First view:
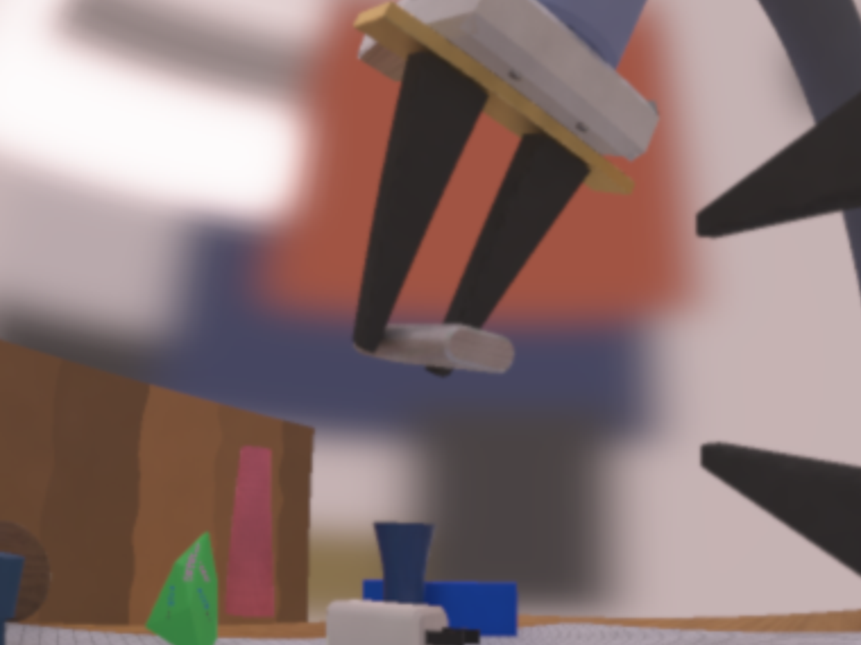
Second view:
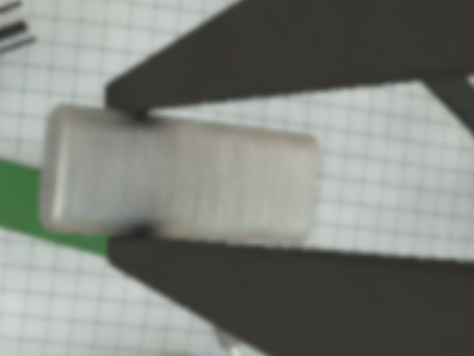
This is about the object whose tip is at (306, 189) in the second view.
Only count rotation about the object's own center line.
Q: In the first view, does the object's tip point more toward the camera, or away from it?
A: Toward
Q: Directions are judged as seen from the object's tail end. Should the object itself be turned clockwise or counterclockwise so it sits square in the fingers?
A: Counterclockwise
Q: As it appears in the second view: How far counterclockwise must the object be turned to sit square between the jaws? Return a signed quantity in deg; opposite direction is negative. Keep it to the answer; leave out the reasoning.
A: 5
